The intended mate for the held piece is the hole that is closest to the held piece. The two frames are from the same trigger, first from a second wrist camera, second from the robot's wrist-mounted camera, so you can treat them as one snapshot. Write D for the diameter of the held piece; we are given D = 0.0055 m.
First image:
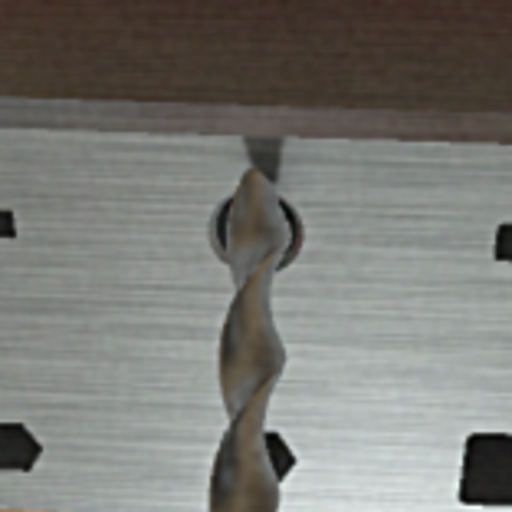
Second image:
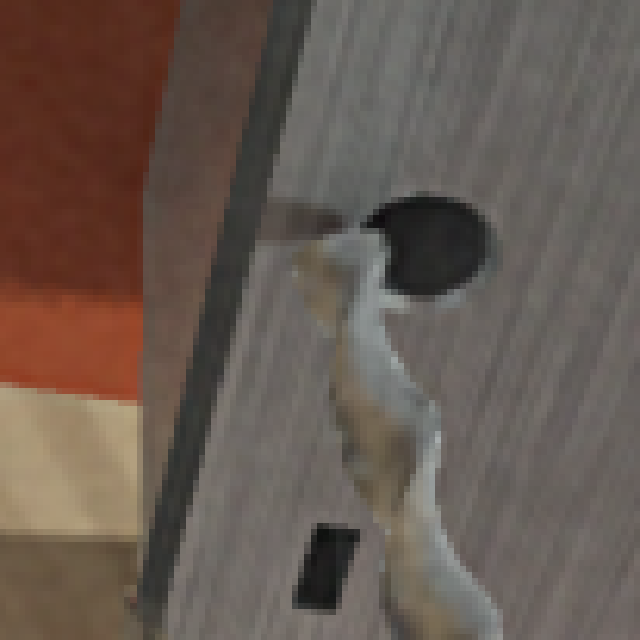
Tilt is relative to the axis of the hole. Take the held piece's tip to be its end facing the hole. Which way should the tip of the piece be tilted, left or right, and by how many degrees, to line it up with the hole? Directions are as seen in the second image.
Right, 9 degrees
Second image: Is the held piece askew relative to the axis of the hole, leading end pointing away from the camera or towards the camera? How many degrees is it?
0 deg
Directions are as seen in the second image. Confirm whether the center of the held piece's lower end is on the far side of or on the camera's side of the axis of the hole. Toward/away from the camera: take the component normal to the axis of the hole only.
Camera's side
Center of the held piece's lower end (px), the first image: (261, 193)
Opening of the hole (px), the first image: (255, 233)
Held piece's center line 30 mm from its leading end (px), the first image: (246, 472)
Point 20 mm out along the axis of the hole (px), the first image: (235, 378)
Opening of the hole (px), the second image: (422, 255)
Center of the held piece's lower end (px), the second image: (339, 251)
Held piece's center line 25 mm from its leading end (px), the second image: (434, 593)
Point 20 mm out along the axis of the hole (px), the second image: (439, 525)
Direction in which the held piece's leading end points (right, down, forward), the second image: [-0.22, -0.82, 0.53]
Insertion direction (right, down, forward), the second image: [-0.06, -0.84, 0.54]
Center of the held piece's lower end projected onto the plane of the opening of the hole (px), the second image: (338, 232)
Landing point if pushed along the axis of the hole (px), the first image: (262, 183)
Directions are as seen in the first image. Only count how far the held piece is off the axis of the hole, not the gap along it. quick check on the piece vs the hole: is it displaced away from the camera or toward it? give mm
toward the camera, 4.8 mm
